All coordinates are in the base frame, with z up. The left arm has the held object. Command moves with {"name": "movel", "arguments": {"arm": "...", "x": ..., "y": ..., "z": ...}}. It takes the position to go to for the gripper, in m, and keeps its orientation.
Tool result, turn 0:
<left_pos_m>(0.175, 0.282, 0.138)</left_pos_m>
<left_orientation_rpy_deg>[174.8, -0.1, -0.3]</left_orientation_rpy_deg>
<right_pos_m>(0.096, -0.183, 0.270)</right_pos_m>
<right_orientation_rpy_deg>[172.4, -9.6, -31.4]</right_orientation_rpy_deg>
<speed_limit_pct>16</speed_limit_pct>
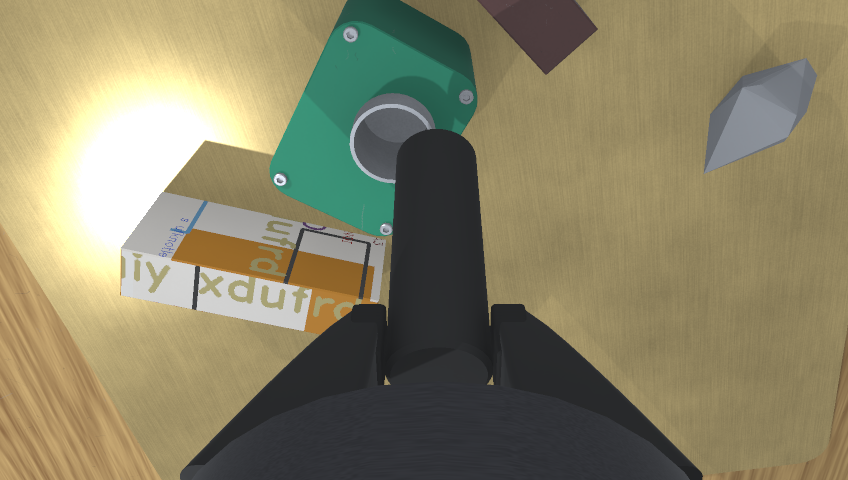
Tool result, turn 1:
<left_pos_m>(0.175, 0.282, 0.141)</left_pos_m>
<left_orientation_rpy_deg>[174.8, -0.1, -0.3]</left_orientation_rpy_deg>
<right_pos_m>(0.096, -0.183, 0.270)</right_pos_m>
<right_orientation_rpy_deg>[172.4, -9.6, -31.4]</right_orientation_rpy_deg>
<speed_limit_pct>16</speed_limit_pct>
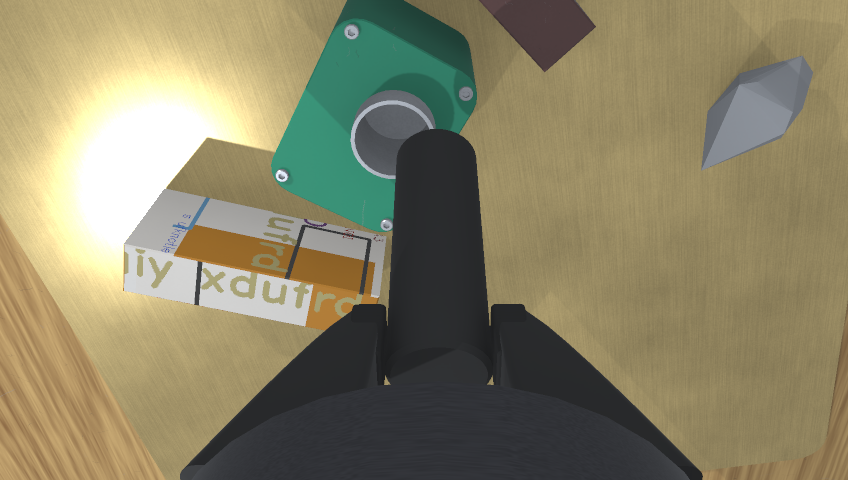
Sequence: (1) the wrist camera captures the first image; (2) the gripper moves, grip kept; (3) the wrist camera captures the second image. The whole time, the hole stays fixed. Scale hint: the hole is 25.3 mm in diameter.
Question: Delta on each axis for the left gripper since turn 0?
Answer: (0.000, 0.000, 0.003)
